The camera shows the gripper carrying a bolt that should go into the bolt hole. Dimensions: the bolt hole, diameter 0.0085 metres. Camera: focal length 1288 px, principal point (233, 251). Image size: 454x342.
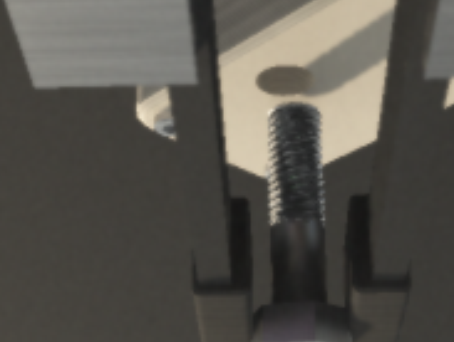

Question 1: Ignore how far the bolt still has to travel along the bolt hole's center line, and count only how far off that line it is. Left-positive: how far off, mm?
-1.2 mm

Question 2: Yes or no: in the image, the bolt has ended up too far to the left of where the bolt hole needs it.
No

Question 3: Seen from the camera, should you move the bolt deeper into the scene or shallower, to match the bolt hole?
Shallower

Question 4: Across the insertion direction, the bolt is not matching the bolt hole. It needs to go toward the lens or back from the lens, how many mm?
Toward the lens, 4.4 mm.

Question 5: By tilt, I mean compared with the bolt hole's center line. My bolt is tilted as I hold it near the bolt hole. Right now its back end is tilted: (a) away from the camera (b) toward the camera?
a

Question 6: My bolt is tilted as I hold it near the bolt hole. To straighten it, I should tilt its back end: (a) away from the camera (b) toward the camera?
b

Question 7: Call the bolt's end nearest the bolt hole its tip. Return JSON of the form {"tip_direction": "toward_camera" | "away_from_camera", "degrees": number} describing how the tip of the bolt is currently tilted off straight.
{"tip_direction": "toward_camera", "degrees": 6.4}
